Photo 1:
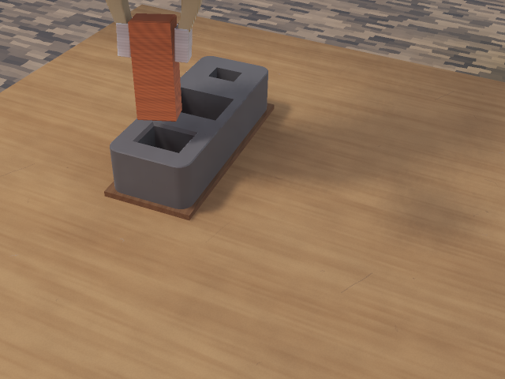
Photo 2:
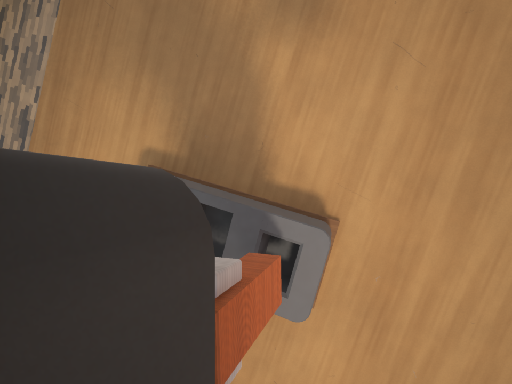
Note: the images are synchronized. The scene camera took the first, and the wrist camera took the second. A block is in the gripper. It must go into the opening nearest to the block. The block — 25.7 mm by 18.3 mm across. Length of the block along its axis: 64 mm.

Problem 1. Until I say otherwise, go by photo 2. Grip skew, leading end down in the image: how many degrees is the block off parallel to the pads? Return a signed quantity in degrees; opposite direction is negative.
-4
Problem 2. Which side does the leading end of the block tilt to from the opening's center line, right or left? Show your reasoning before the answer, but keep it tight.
Leading end at (265, 276)
50 mm back along its center line: (217, 323)
If it were straight, that would be at (232, 320)
The difference has a component of 16.1 px left
At about 2.52 px/mm, that's 16.1 / 2.52 = 6.4 mm
Its rear end leans asin(6.4 / 50) = 7° that way, so its leading end points right
Answer: right
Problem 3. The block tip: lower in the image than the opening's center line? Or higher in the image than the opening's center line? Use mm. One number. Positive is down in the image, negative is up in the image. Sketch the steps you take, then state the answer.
Leading end at (265, 276), opening at (273, 263)
Gap along the axis ≈ 15.3 mm
Pushed straight in, it lands at (271, 268)
Its miss has a component of 5.3 px down in the image
Scale that way ≈ 1.66 px/mm
Offset = 5.3 / 1.66 = 3.2 mm
Answer: 3.2
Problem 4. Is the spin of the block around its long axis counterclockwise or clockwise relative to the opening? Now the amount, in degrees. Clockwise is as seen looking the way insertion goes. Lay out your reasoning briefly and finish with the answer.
Across its leading end, its midline runs from (251, 274) to (280, 278)
Matched to the opening, that would run from (251, 270) to (279, 283)
So it's rolled about 16° counterclockwise
Answer: counterclockwise, 16 degrees
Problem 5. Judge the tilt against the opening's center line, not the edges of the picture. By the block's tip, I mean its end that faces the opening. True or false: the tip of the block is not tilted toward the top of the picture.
False
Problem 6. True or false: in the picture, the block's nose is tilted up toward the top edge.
True
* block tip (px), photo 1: (160, 115)
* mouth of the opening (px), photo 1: (165, 136)
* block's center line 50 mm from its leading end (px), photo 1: (154, 40)
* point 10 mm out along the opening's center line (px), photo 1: (164, 123)
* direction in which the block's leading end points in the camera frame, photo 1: [0.00, 0.87, 0.50]
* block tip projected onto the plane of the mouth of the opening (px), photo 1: (161, 135)
